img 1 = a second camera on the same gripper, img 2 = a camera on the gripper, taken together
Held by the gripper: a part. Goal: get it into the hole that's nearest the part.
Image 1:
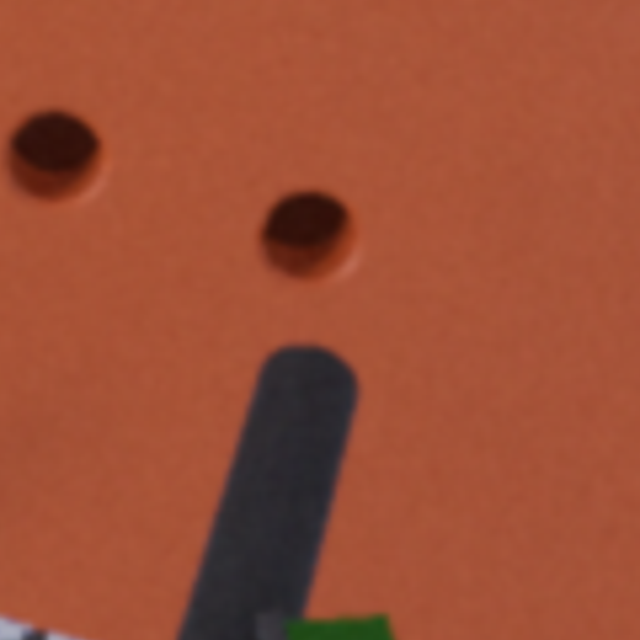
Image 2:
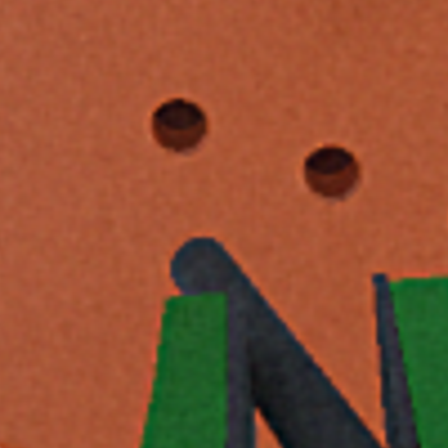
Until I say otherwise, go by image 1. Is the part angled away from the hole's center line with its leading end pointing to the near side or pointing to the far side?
Near side

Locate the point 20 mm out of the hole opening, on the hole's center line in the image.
(338, 338)

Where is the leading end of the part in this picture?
(310, 377)

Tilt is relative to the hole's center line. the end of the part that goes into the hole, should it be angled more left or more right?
left

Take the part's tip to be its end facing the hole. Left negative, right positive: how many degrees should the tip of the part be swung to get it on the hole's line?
-17.5°

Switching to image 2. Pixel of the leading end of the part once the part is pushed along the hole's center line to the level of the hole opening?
(203, 144)

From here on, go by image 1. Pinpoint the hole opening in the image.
(310, 239)

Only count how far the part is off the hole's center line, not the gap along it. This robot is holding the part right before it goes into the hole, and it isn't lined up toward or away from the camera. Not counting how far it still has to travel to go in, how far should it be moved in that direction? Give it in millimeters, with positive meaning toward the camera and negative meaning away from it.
-3.5 mm

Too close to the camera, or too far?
Too close.

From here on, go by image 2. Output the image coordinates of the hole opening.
(178, 127)

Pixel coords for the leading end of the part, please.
(198, 263)

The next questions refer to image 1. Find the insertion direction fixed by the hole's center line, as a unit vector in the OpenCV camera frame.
[0.01, -0.29, 0.96]

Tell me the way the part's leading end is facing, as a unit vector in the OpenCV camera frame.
[0.27, -0.46, 0.85]

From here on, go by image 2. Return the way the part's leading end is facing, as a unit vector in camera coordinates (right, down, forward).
[-0.25, -0.10, 0.96]

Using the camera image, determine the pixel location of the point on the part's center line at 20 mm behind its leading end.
(242, 324)

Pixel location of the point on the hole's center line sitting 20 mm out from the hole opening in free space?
(172, 195)

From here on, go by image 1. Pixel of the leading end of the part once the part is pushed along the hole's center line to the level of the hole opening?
(269, 210)

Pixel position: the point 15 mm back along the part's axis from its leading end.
(274, 509)
